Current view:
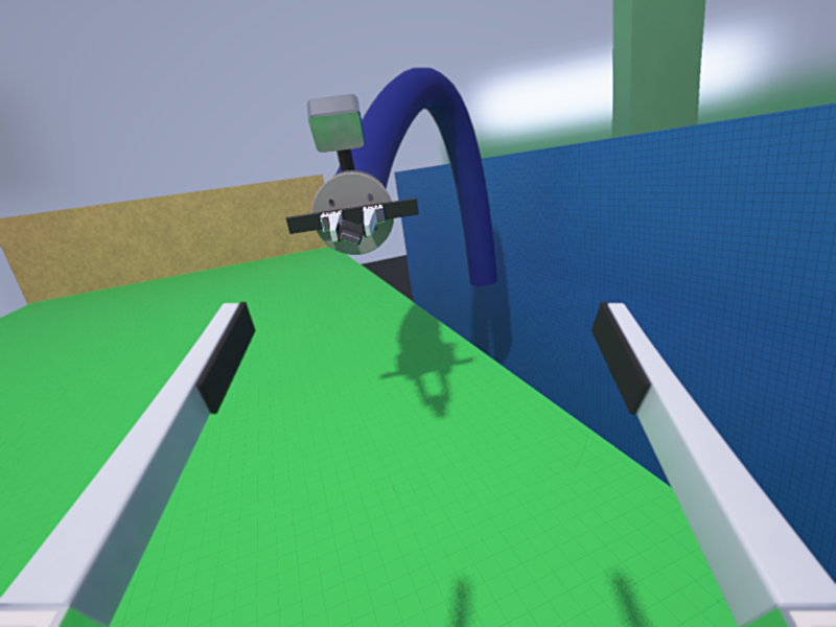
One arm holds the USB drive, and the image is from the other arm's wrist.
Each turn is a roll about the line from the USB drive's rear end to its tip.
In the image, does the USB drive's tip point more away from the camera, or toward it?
Toward
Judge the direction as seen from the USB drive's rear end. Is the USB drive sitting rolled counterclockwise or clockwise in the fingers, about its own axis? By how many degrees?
28° counterclockwise
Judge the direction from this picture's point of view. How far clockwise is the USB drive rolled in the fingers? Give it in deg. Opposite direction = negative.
28
